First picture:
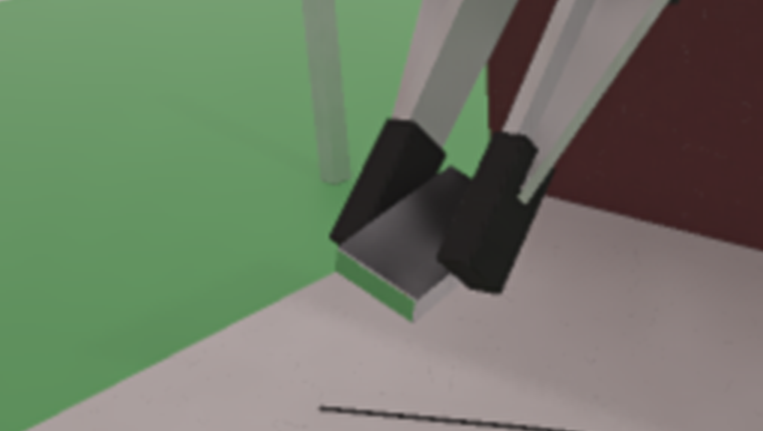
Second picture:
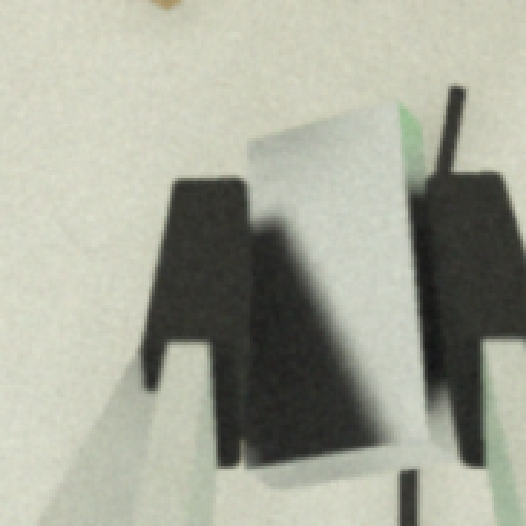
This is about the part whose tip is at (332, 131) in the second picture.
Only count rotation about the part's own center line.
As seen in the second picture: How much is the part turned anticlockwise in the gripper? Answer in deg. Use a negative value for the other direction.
26
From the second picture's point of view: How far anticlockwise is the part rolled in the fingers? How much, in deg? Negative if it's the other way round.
26
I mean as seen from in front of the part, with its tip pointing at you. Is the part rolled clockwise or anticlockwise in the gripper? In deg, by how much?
Clockwise, 26°
